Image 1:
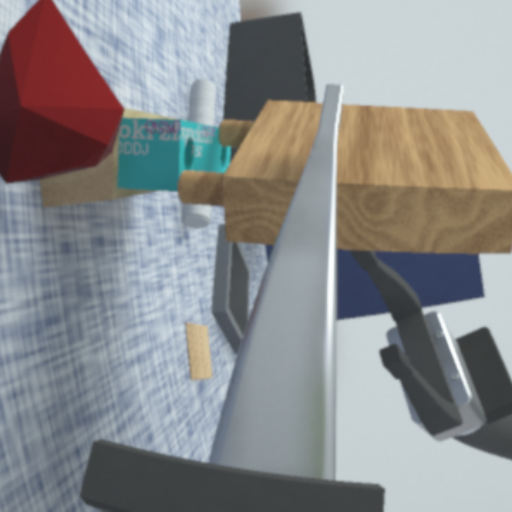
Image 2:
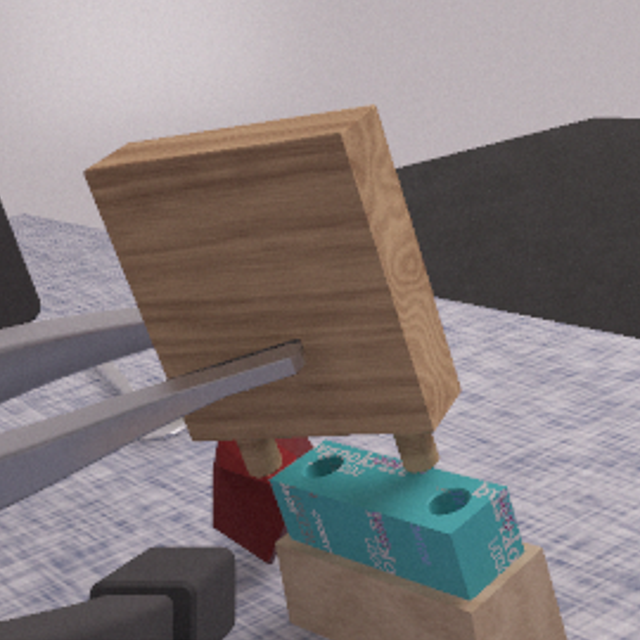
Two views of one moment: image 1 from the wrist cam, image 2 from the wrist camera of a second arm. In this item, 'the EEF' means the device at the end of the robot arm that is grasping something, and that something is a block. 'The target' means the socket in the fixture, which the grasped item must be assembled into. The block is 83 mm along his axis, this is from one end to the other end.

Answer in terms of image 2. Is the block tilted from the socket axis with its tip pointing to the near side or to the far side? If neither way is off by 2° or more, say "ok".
ok

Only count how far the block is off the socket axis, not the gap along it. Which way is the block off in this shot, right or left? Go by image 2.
It's off to the left.

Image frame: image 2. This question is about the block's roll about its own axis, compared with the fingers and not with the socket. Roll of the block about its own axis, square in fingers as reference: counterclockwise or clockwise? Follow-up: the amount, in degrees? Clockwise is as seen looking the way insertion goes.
clockwise, 26°

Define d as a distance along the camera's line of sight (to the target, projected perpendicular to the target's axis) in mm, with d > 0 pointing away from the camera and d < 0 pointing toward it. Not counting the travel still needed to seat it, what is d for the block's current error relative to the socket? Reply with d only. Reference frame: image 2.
10.6

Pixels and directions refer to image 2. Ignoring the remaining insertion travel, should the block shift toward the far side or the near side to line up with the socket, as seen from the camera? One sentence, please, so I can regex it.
It should shift toward the near side.

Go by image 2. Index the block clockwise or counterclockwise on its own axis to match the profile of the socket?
clockwise

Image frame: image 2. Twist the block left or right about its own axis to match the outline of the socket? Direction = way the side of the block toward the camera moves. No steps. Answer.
left

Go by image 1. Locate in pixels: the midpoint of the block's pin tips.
(203,156)

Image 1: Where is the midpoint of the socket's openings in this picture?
(208,155)

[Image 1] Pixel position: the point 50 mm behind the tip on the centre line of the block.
(377,166)

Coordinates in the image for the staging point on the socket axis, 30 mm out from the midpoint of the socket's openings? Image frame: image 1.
(304,159)

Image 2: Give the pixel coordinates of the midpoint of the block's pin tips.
(342,466)

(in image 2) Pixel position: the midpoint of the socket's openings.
(382,482)

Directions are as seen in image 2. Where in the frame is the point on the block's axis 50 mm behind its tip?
(275,277)

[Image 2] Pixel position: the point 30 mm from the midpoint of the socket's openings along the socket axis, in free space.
(345,369)

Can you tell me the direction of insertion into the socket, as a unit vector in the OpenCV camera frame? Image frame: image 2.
[0.23, 0.89, 0.39]

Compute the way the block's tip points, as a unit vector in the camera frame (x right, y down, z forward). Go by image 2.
[0.24, 0.88, 0.40]

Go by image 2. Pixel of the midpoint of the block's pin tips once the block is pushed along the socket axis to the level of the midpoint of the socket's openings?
(344,472)

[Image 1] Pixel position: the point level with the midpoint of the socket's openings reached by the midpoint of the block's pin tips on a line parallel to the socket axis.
(197,156)
